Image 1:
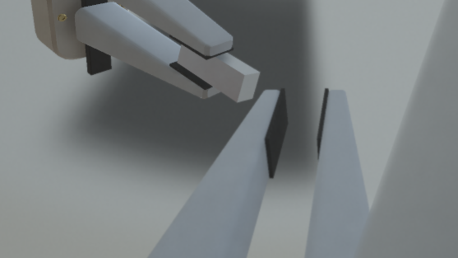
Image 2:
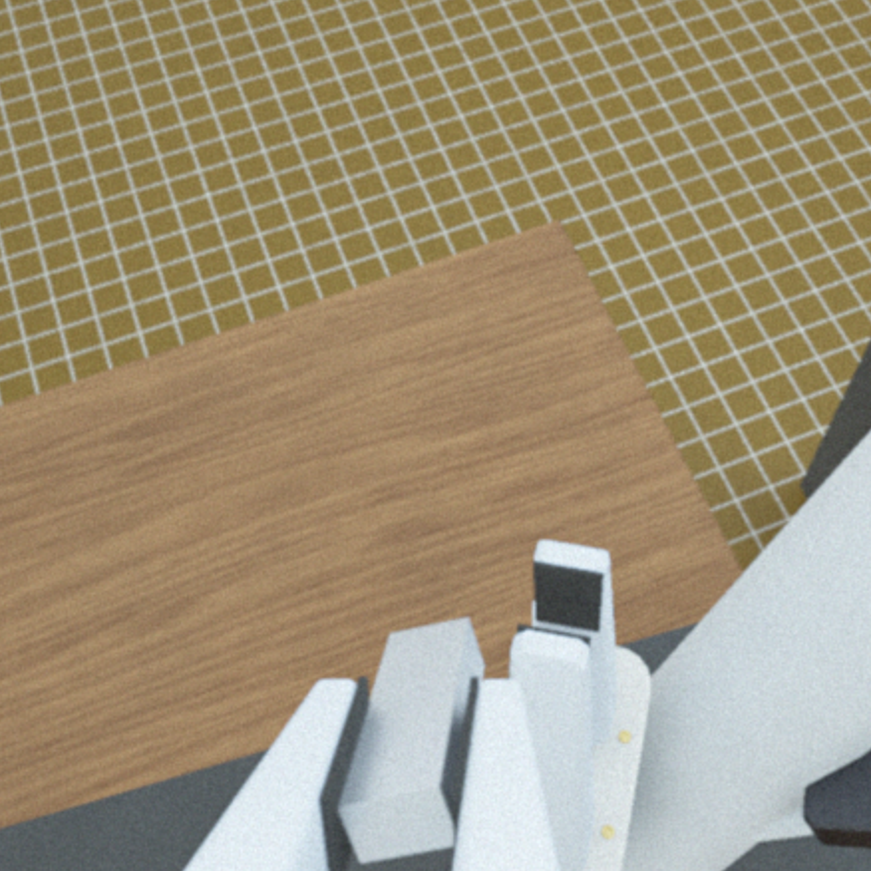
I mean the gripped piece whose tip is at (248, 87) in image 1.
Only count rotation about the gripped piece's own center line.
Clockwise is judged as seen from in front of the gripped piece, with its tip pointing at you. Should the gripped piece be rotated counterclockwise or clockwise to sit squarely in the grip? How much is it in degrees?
13° counterclockwise

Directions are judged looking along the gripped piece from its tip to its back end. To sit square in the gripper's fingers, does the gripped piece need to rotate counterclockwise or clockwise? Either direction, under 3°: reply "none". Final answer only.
counterclockwise
